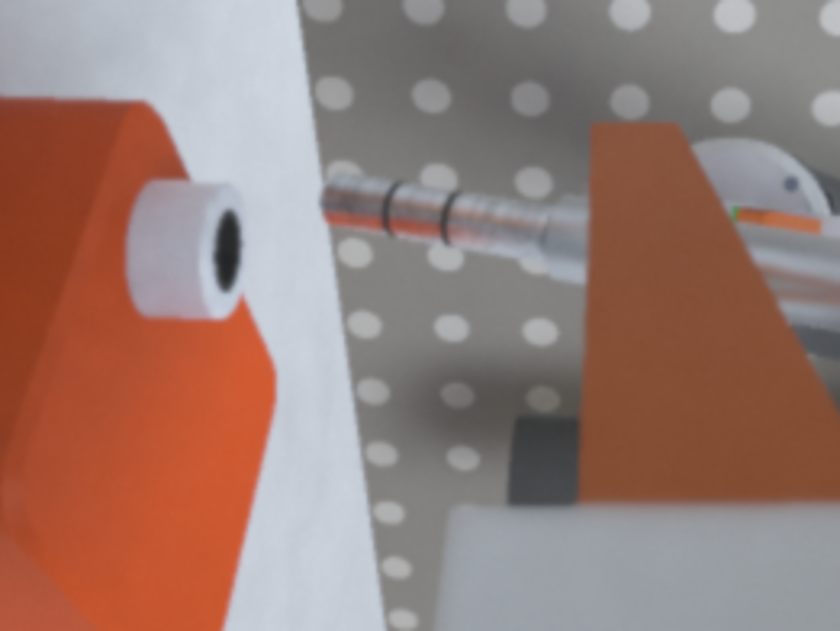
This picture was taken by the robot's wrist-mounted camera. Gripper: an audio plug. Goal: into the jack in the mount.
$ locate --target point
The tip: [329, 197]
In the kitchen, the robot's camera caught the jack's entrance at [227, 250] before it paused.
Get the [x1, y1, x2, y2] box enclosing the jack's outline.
[216, 218, 238, 283]

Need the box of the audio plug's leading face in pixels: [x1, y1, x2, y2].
[318, 178, 339, 216]

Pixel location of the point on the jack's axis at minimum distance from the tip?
[297, 253]

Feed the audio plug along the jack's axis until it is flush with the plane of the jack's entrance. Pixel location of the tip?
[265, 195]

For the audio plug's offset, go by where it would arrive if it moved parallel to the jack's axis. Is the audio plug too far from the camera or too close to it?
Too far from the camera, by 12.1 mm.

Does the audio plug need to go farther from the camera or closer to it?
Closer to the camera, by 12.1 mm.

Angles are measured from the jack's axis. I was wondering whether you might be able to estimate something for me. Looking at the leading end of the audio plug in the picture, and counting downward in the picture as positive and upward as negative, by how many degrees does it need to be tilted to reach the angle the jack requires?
+7°

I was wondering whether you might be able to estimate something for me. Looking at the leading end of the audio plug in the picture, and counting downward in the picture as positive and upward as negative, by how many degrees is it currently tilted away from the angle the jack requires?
-7°

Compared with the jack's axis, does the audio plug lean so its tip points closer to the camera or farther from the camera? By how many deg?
farther, 17°

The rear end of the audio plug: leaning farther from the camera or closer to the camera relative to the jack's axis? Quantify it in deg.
closer, 17°

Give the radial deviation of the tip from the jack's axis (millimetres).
13.7 mm
